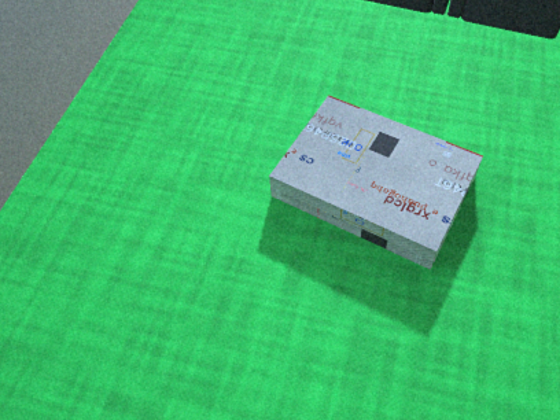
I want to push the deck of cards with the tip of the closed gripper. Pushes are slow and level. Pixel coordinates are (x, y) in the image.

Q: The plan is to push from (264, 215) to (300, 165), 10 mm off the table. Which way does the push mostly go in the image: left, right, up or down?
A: up

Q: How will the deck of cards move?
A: It slides, and turns clockwise by about 20° (seen from above).
